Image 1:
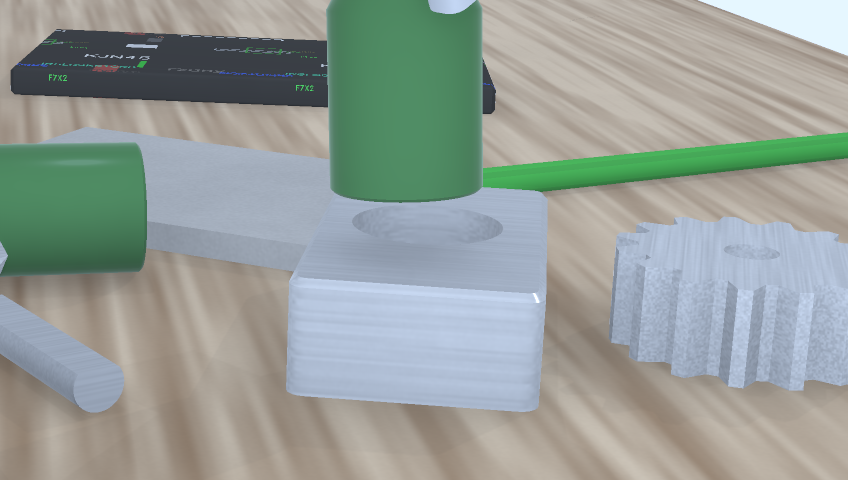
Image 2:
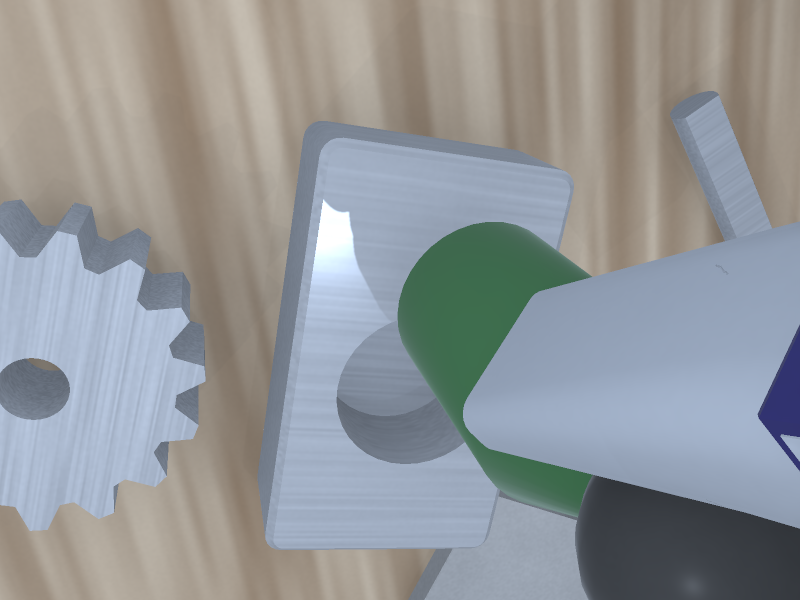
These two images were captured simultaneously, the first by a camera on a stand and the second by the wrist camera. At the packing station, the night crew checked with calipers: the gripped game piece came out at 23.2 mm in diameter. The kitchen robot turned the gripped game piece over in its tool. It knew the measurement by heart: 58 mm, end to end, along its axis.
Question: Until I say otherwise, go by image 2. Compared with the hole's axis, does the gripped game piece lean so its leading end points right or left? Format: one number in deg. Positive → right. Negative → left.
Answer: -3
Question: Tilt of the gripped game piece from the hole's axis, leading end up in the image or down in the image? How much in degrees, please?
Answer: Up, 4°
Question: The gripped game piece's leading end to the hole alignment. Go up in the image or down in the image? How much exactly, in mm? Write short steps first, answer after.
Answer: Leading end at (480, 304), hole at (418, 392)
Gap along the axis ≈ 10.2 mm
Pushed straight in, it lands at (456, 279)
Its miss has a component of 108.7 px up in the image
Scale that way ≈ 6.26 px/mm
Offset = 108.7 / 6.26 = 17.4 mm
=> Down, 17.4 mm
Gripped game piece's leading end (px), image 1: (406, 188)
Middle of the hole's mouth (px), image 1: (427, 224)
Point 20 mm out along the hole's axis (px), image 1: (433, 103)
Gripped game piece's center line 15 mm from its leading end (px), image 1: (405, 90)
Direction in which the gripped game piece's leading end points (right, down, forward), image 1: [0.01, 0.98, 0.21]
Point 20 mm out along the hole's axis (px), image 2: (459, 463)
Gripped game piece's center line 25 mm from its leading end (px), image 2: (571, 401)
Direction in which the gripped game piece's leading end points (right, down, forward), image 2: [-0.29, -0.40, 0.87]
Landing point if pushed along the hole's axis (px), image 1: (403, 253)
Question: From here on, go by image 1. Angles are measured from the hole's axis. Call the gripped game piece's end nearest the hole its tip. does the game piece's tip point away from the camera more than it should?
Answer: no
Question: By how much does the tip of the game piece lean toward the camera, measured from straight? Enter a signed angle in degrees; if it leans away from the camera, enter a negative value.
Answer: 3°
